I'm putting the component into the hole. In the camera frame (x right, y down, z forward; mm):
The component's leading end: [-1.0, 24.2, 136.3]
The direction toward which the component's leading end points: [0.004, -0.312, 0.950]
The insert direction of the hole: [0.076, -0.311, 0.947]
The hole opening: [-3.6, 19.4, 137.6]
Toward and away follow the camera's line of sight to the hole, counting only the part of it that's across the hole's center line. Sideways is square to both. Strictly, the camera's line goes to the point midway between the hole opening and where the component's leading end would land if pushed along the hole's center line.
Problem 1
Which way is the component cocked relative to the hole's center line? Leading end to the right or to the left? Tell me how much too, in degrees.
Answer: 4° left

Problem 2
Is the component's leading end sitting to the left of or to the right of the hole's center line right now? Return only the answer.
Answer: Right

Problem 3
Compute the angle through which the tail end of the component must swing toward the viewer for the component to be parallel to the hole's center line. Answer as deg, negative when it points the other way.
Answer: -1

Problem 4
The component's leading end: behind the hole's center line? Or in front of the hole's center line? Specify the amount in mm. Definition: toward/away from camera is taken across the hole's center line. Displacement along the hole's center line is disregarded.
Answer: 3.7 mm behind
